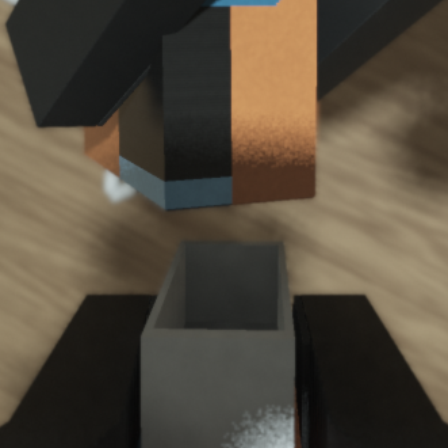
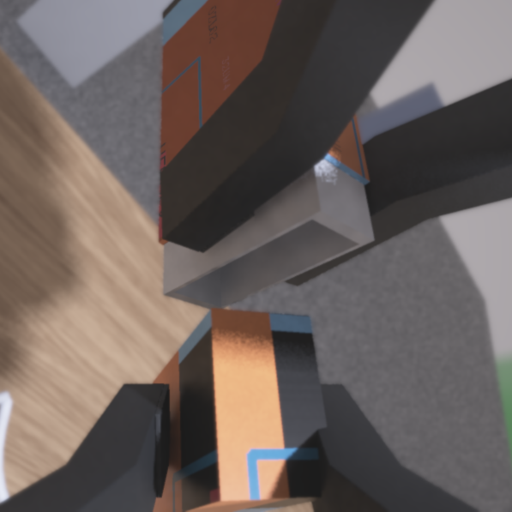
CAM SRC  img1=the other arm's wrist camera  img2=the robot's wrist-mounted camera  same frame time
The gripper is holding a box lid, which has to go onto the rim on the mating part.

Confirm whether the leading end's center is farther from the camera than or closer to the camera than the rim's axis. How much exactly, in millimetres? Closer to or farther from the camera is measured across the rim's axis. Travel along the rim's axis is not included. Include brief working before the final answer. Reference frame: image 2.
Image 2: leading end at [220, 352], rim at [259, 270]
Image 1: leading end at [183, 174], rim at [226, 279]
Let g be the gap along the axis, d the offset away from image 2's camera, and s the offset to the right in image 2
s ≈ -8.3 mm
In image 2 it looks 15.9 mm out along the axis: 0.9 g + 0.44 d + 0.02 s = 15.9
In image 1 it looks -5.9 mm across the axis (right is positive): -0.68 d - 0.73 s = -5.9
Solving: g = 9.3 mm, d = 17.6 mm
Final answer: farther, 17.6 mm

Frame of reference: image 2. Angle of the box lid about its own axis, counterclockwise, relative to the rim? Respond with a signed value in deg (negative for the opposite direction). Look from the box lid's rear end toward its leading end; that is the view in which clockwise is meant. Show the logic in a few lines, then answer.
Across its leading end, its midline runs from [176, 349] to [262, 354]
Matched to the rim, that would run from [185, 343] to [252, 359]
So it's rolled about 23° counterclockwise
Final answer: 23

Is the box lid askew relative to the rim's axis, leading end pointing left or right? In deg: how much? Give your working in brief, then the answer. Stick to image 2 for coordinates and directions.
Leading end at [220, 352]
20 mm back along its center line: [227, 456]
If it were straight, that would be at [224, 457]
The difference has a component of 2.6 px right
At about 5.43 px/mm, that's 2.6 / 5.43 = 0.5 mm
Its rear end leans asin(0.5 / 20) = 1° that way, so its leading end points left
Final answer: left, 1°

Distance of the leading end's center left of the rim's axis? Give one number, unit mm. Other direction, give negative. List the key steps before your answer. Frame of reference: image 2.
Leading end at [220, 352], rim at [259, 270]
Gap along the axis ≈ 9.3 mm
Pushed straight on, it lands at [219, 309]
Its miss has a component of 42.5 px left
Scale that way ≈ 5.12 px/mm
Offset = 42.5 / 5.12 = 8.3 mm
Final answer: 8.3

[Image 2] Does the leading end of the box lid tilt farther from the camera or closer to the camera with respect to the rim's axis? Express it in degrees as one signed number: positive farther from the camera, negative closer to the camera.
1

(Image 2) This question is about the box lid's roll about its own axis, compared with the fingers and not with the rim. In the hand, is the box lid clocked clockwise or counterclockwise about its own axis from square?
clockwise

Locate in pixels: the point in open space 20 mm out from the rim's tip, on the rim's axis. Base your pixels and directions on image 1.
[227, 105]

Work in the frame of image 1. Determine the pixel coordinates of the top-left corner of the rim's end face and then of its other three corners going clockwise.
[181, 239], [284, 241], [295, 339], [140, 336]

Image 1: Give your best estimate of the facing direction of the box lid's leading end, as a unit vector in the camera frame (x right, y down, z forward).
[0.01, 1.00, 0.10]

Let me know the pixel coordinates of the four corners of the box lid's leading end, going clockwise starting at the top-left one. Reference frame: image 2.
[210, 306], [310, 314], [227, 383], [152, 380]

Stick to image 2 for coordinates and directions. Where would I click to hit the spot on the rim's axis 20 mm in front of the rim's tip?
[268, 379]

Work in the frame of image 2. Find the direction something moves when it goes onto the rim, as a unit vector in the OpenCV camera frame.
[-0.04, -0.88, 0.47]

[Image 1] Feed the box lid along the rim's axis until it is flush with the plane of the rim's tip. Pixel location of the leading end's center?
[183, 242]
